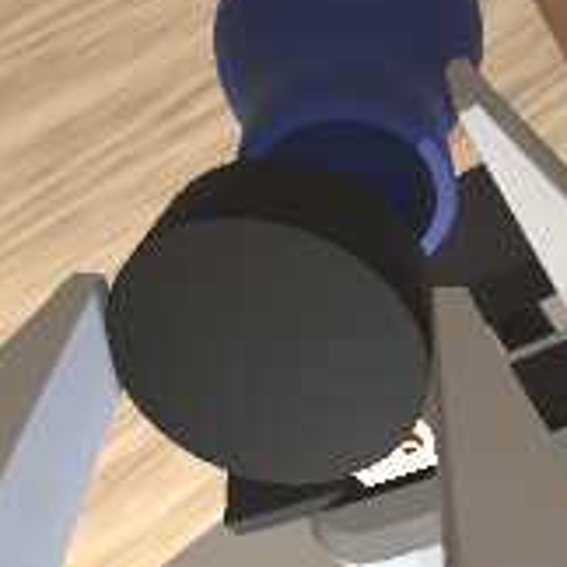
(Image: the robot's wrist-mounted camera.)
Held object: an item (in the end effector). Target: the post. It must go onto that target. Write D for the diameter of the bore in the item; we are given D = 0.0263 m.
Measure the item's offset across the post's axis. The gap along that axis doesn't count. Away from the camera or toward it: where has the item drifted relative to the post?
Away from it
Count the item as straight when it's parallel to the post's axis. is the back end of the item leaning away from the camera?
no
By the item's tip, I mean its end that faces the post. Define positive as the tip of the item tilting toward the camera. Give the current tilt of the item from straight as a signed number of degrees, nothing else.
-8
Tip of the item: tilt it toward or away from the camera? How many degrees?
Toward, 8°
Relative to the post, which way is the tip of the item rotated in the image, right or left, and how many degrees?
Right, 8 degrees
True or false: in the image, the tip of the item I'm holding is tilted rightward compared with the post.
True
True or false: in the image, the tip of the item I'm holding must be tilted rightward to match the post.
False
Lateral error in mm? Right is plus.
-5.4 mm
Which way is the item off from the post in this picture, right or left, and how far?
Left, 5.4 mm
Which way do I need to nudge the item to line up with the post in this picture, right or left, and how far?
Right, 5.4 mm
